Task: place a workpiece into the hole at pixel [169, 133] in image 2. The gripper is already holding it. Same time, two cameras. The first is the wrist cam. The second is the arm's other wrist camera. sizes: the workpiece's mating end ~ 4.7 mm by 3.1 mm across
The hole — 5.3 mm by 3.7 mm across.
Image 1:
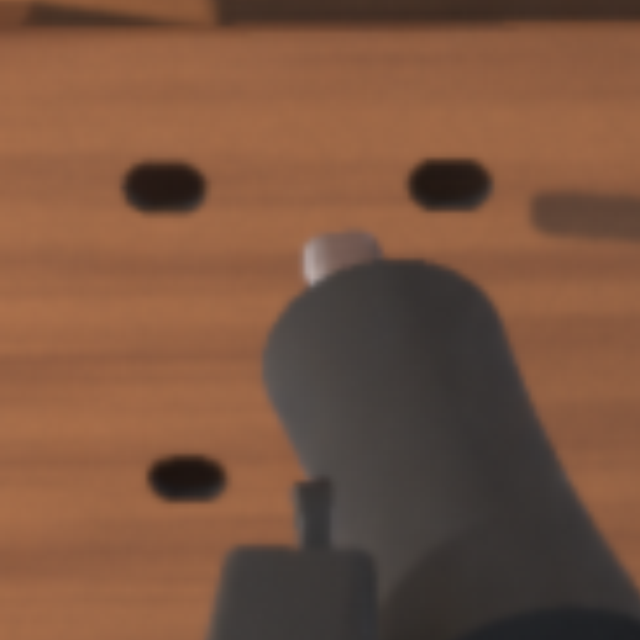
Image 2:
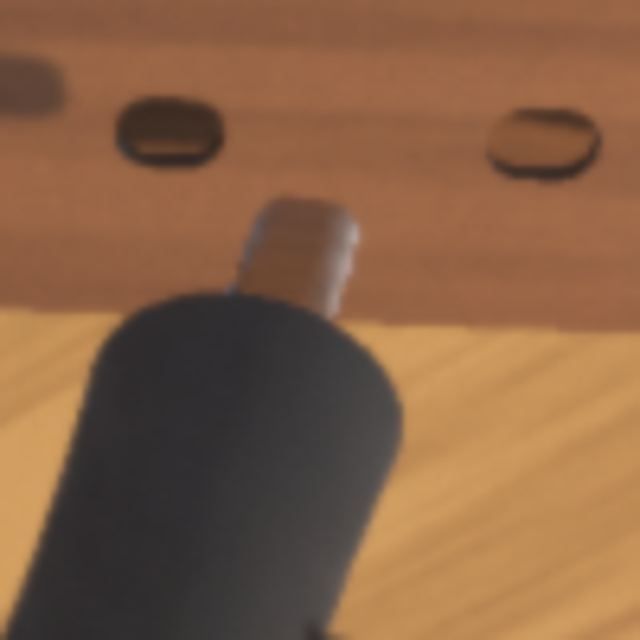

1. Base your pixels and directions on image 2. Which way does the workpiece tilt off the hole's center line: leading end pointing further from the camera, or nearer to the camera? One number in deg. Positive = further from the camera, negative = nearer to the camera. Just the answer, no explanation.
-5
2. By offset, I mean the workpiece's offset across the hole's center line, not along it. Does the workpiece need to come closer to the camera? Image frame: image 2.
Yes.
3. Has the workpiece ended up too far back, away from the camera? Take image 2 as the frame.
Yes
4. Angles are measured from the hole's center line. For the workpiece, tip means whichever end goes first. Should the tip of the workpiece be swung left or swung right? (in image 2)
It should be swung left.
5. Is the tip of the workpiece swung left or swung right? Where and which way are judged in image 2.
It's swung right.
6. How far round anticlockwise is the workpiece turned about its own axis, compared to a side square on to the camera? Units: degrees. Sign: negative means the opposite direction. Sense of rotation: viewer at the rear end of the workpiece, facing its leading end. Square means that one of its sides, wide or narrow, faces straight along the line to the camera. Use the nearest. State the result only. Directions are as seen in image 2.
13
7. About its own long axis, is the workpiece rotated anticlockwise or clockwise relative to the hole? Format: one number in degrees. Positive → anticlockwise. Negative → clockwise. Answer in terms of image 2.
0
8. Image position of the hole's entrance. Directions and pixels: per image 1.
x=449, y=185
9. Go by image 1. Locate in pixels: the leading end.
x=341, y=255
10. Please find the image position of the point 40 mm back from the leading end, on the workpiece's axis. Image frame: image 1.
x=491, y=608
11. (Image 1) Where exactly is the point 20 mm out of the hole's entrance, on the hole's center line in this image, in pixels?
x=448, y=355
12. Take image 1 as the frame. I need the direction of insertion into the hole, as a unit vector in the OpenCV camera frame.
[-0.02, -0.46, 0.89]
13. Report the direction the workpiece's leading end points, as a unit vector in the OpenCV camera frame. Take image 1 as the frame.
[-0.23, -0.35, 0.91]
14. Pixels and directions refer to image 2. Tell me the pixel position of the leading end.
x=308, y=226
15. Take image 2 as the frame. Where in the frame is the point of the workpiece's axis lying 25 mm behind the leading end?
x=188, y=566
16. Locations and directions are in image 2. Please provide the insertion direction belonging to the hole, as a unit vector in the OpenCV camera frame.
[0.09, -0.50, 0.86]
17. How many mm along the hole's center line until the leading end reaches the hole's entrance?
9 mm
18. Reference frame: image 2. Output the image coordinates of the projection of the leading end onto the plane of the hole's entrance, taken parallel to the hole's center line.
x=301, y=141
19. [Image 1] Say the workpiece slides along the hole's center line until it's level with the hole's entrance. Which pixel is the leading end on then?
x=348, y=183
